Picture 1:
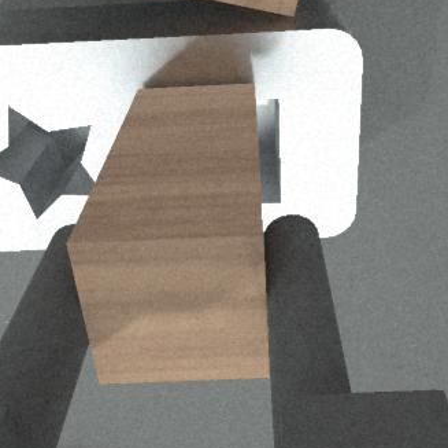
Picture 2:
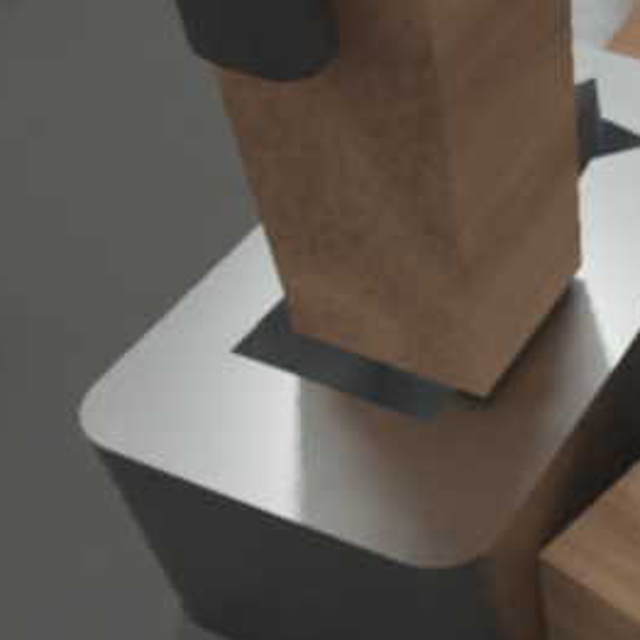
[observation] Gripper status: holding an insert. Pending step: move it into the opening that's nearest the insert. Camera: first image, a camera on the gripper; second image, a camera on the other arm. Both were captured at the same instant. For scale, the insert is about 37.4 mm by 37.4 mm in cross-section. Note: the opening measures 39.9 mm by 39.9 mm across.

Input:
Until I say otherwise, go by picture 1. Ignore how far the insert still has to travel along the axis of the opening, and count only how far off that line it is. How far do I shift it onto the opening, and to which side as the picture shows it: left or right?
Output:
7.6 mm to the right
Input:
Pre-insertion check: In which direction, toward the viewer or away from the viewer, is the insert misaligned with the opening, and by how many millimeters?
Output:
Toward the viewer, 6.4 mm
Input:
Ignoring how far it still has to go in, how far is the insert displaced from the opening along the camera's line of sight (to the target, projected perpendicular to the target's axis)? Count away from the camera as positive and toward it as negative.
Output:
-6.4 mm
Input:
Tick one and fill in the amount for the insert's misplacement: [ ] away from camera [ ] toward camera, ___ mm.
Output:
Toward camera, 6.4 mm
